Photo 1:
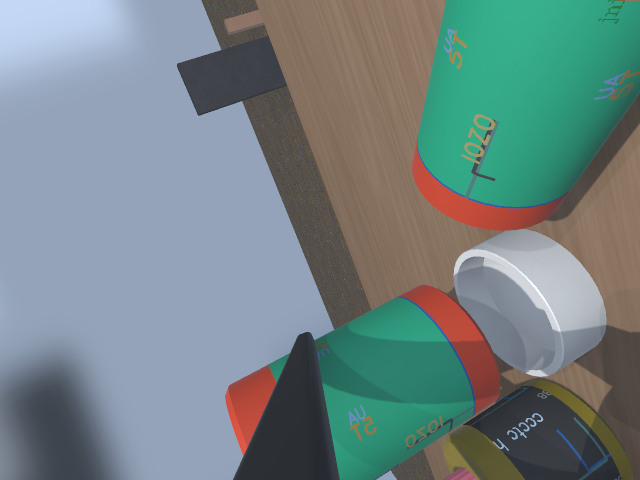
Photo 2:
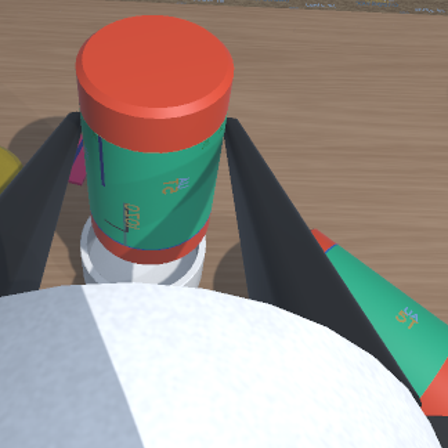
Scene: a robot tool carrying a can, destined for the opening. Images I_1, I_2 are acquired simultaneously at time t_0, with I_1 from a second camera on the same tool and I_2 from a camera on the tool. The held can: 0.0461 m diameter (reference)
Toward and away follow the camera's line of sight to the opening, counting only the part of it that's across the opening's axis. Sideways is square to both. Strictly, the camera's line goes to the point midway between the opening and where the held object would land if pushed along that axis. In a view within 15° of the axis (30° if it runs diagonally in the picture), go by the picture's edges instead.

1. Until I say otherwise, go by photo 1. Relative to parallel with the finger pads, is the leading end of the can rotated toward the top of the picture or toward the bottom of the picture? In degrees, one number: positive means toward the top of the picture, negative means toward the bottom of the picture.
0

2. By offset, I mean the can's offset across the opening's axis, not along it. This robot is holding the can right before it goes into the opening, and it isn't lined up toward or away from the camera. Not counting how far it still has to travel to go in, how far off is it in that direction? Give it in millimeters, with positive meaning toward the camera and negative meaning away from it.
+5.5 mm
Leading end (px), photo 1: [454, 340]
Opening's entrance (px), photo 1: [500, 312]
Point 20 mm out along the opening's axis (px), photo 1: [459, 336]
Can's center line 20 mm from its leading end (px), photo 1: [409, 366]
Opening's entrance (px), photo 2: [143, 239]
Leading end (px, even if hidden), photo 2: [150, 215]
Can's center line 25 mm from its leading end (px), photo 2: [151, 174]
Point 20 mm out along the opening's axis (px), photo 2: [143, 212]
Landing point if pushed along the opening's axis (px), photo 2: [149, 249]
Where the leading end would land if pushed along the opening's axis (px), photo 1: [507, 309]

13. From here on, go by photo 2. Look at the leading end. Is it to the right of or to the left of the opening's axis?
Right
